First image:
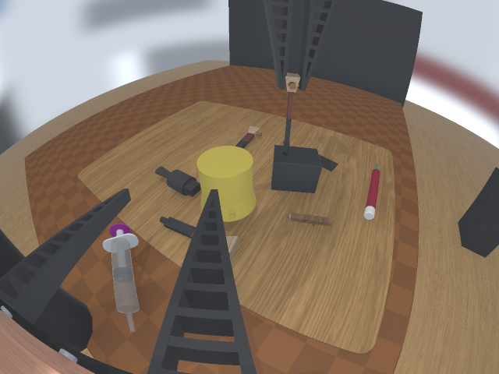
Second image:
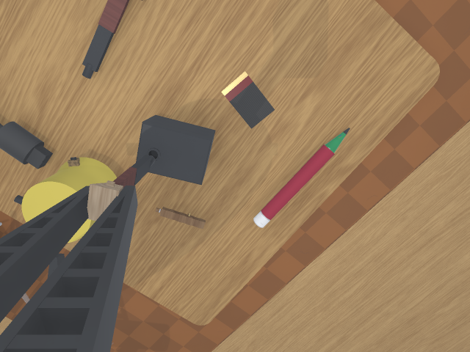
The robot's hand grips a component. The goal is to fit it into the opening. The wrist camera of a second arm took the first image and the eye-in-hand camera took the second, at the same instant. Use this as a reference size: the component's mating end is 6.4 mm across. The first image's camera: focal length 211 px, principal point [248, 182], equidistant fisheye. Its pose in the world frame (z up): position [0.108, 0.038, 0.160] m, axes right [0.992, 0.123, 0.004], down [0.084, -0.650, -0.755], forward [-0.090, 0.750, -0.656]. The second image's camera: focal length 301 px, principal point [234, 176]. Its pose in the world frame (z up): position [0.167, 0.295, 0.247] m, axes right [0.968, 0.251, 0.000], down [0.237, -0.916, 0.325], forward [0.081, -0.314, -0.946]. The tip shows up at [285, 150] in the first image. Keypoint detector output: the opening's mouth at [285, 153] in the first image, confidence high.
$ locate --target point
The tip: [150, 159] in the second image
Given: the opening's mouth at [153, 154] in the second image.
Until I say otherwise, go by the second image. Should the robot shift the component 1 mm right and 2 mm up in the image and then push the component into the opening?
Yes. It's already straight, so go ahead.
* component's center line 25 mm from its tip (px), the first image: [287, 129]
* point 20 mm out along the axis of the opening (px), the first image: [287, 137]
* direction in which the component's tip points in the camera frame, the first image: [0.01, 0.76, 0.65]
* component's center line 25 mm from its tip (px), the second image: [139, 170]
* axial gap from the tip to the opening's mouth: 5 mm
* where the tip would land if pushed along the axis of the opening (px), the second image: [152, 157]
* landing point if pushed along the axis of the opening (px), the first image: [285, 154]
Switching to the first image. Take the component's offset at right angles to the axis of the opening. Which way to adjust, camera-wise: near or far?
Far.
